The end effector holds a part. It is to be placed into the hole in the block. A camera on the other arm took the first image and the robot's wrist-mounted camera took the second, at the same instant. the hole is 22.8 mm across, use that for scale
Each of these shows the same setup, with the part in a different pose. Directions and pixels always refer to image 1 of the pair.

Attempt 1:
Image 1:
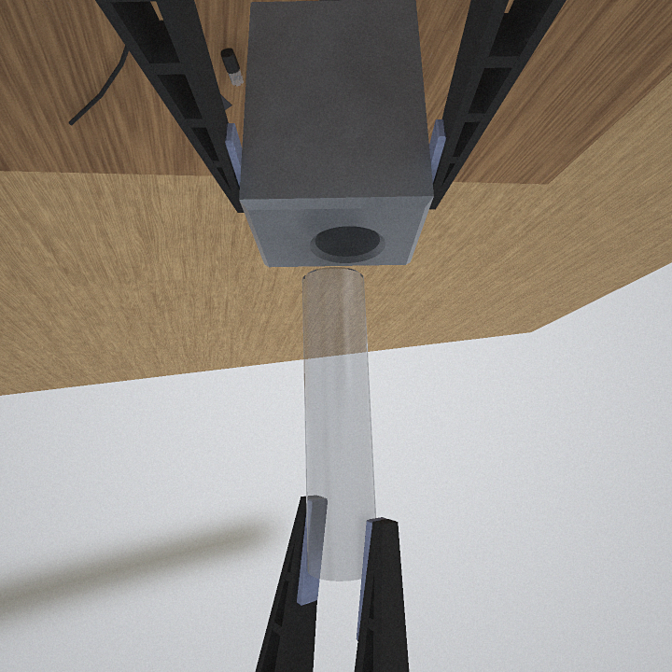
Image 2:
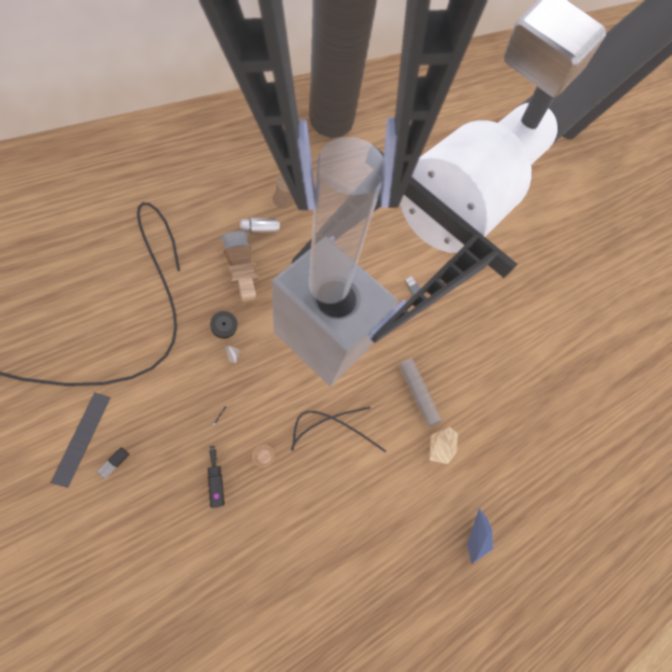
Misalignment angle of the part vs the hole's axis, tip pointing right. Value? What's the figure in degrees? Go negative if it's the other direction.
-1
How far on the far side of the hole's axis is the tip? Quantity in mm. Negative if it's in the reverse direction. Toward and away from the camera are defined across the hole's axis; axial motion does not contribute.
2
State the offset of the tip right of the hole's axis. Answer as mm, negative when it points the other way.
-5
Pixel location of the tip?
(333, 277)
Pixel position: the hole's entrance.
(347, 246)
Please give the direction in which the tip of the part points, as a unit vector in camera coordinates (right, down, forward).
[-0.04, -0.98, 0.21]

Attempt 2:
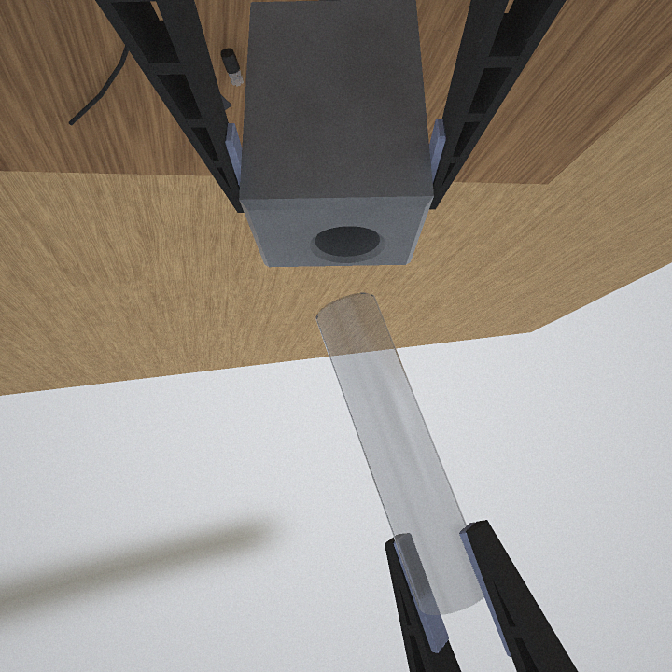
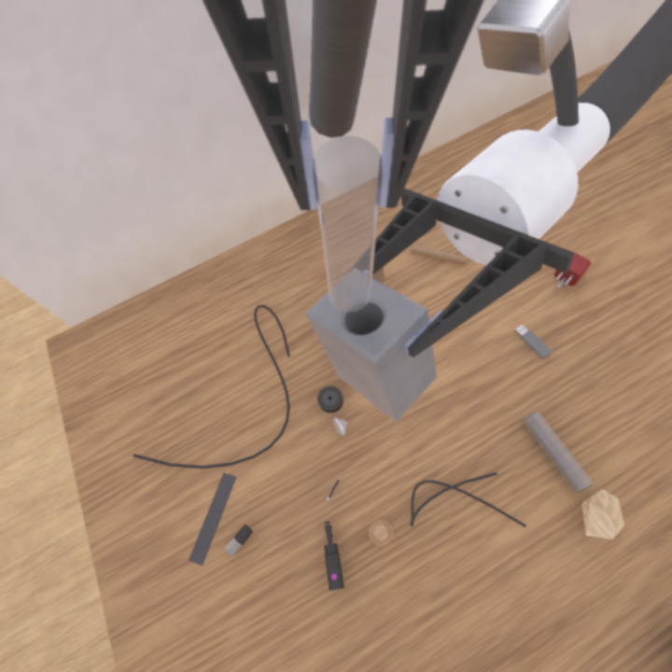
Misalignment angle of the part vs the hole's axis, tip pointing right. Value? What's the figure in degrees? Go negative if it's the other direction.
-19
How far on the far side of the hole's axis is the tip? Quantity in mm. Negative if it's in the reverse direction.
2
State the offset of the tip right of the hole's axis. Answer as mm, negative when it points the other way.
-1
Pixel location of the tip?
(344, 306)
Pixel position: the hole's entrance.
(347, 246)
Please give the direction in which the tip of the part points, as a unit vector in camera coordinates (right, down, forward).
[-0.33, -0.91, 0.25]

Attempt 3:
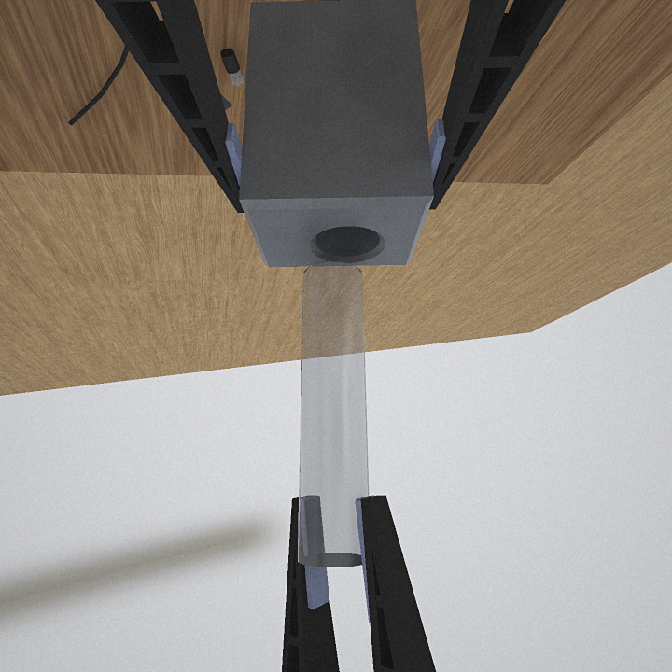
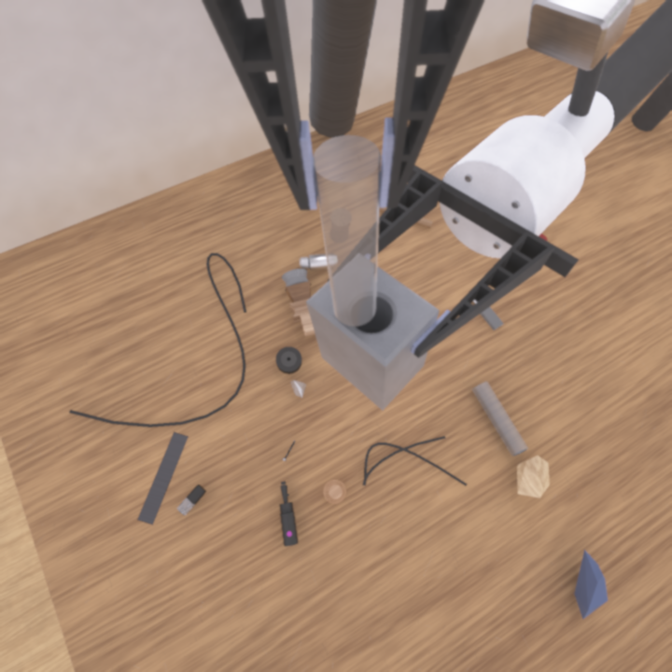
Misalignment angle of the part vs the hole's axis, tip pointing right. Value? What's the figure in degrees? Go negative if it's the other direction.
0
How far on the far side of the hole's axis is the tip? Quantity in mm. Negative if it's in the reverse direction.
7
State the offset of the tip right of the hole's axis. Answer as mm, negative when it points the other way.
-5
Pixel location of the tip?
(332, 273)
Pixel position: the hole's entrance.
(347, 246)
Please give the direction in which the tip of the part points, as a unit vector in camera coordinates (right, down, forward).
[-0.01, -0.95, 0.31]

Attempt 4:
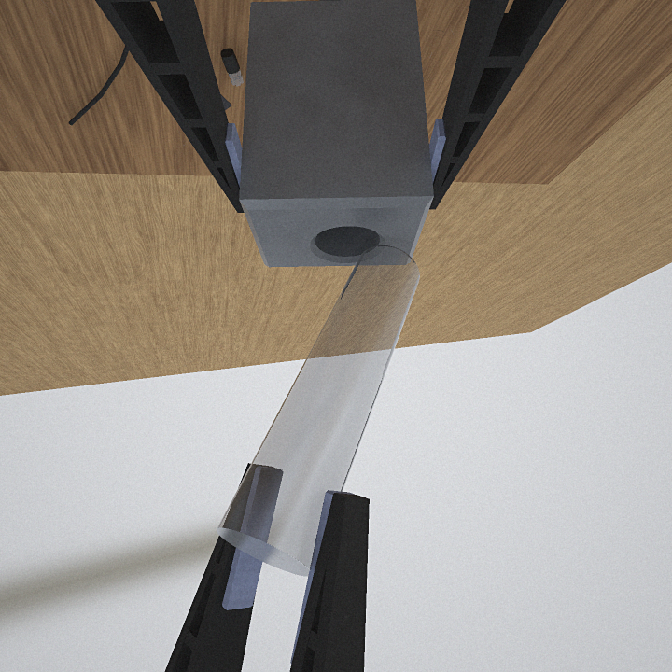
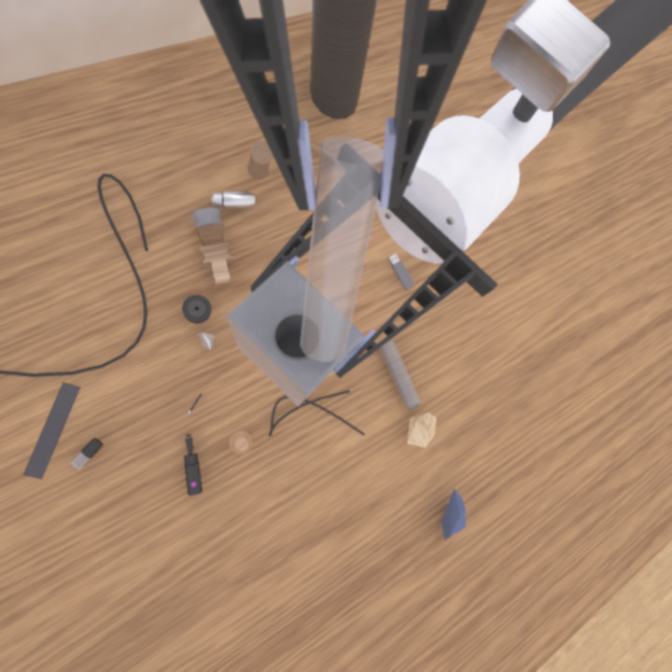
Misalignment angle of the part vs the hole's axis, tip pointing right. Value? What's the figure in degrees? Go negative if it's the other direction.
19
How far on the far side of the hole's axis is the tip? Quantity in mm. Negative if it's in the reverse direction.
-1
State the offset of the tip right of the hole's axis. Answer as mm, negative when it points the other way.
14
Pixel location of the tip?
(388, 270)
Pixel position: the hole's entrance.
(347, 246)
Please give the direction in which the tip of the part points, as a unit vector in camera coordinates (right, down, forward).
[0.35, -0.72, 0.60]

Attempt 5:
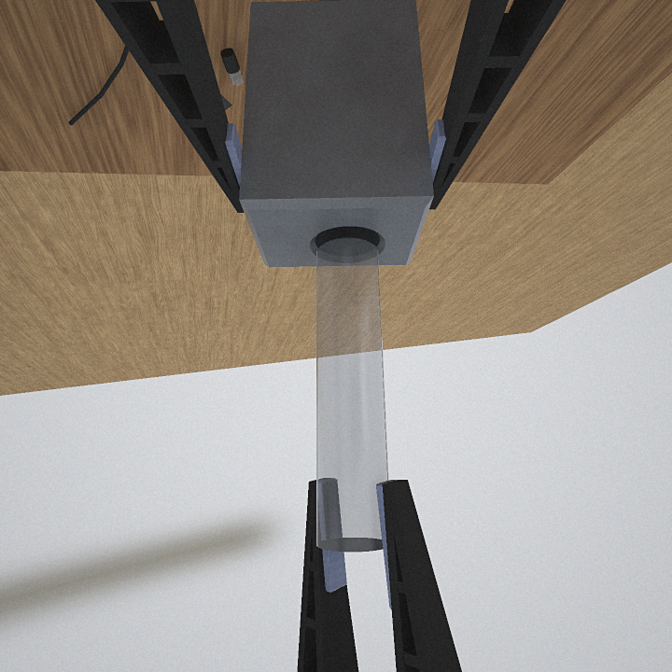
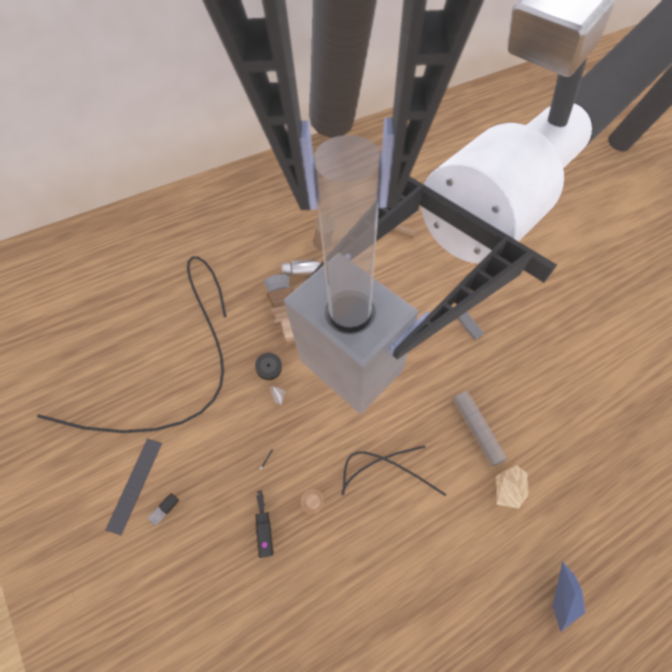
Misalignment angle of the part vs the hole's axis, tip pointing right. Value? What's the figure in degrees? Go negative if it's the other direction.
0
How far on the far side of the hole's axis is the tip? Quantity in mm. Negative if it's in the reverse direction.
0
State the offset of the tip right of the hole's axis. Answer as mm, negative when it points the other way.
0
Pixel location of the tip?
(347, 251)
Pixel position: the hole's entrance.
(347, 246)
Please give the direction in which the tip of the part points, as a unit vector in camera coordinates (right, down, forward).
[-0.01, -0.96, 0.28]

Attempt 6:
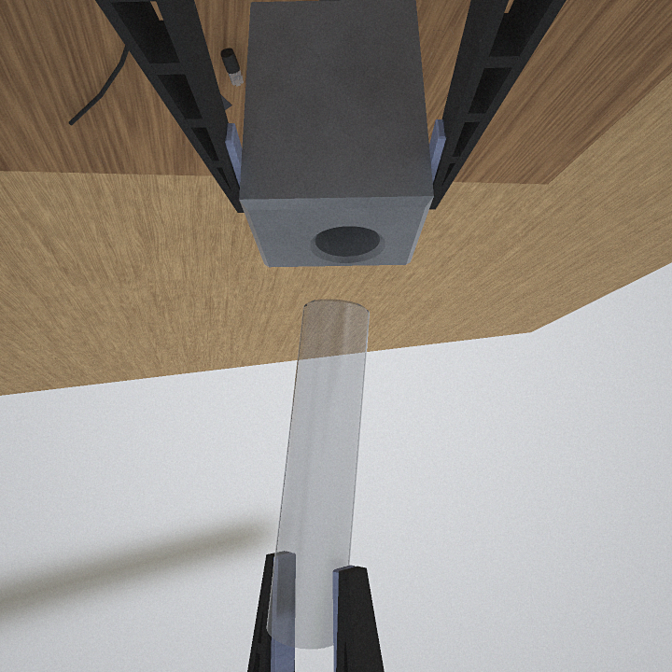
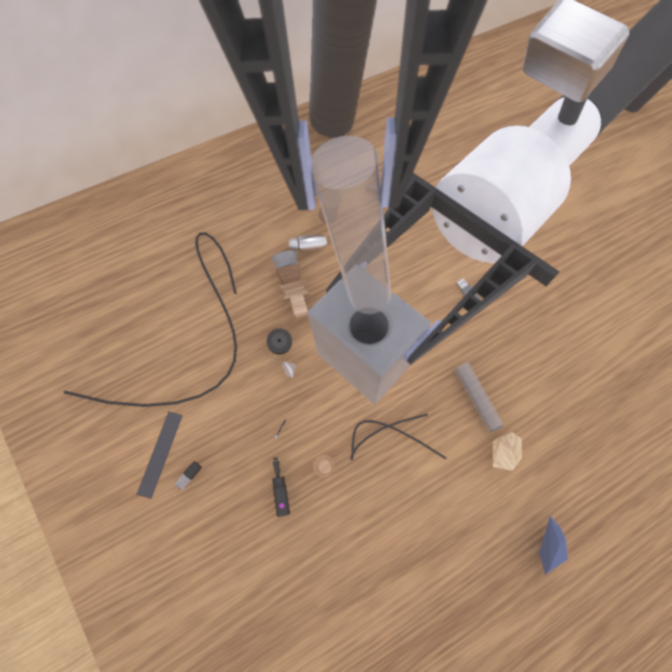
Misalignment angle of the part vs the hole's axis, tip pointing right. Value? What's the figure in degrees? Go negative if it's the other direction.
6
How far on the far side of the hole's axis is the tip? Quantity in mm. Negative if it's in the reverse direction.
-4
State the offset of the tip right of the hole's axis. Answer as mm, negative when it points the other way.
-4
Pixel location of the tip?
(336, 308)
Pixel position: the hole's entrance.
(347, 246)
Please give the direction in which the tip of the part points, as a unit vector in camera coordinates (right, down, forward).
[0.09, -0.97, 0.21]
